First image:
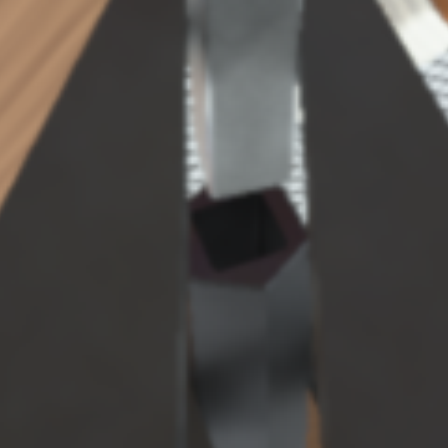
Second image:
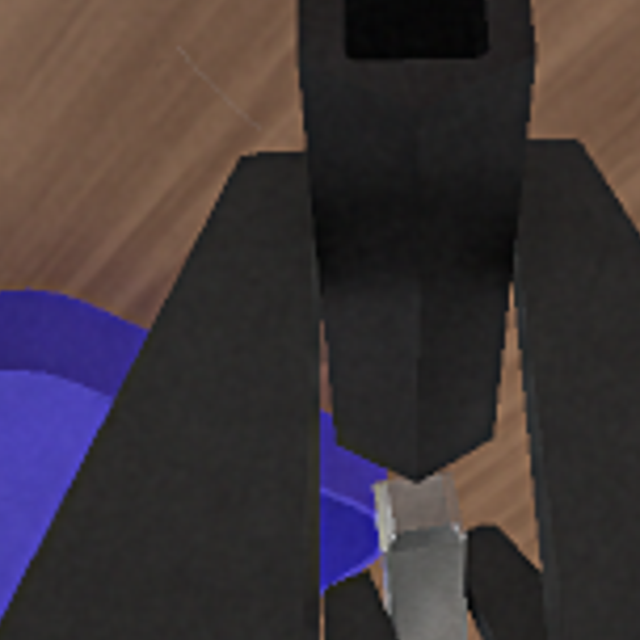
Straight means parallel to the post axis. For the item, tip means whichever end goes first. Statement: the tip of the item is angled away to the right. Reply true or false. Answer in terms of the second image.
false
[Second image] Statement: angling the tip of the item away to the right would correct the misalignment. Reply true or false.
true
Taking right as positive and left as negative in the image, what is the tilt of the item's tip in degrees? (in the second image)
-1.7°
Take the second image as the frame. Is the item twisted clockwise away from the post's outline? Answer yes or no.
Yes
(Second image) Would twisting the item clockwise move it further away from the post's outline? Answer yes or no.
Yes
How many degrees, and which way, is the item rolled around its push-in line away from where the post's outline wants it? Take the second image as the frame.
7.4° clockwise.
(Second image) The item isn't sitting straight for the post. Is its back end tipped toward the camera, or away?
Toward
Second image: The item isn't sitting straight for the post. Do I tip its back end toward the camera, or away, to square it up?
Away
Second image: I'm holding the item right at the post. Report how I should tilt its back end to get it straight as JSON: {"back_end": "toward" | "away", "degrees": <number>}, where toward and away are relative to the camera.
{"back_end": "away", "degrees": 6.9}
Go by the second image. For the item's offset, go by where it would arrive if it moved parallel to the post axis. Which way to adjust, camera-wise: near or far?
Near.
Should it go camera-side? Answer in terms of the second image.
Yes.
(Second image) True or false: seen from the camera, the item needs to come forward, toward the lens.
True
